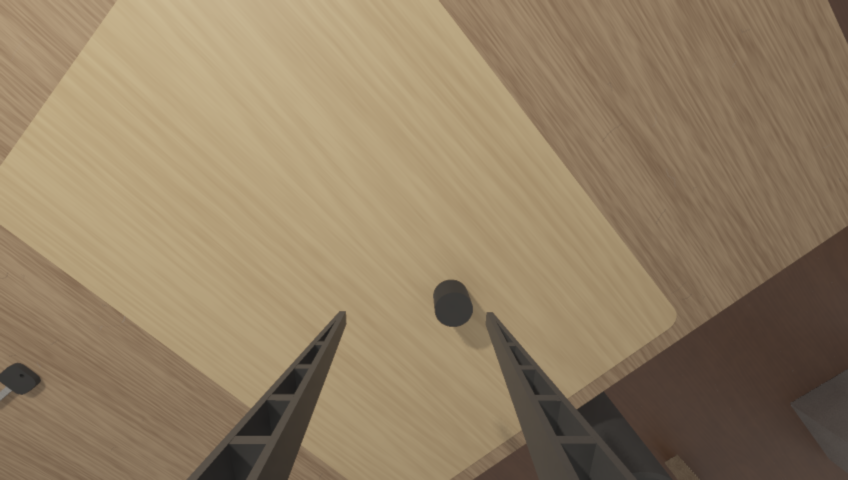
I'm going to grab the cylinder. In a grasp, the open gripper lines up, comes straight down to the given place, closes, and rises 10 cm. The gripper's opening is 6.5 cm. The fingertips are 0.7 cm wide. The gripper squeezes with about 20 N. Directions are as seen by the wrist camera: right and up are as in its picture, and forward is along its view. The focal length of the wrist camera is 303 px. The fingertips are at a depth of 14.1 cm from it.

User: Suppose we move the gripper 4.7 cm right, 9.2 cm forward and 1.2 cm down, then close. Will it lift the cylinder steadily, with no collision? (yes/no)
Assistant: no

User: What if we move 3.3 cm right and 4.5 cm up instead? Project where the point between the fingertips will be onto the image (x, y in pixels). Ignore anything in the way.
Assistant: [488, 220]

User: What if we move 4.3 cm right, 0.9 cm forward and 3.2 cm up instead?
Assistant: [503, 248]

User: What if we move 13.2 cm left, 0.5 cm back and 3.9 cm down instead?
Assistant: [122, 406]

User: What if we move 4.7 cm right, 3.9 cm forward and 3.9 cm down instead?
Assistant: [496, 365]
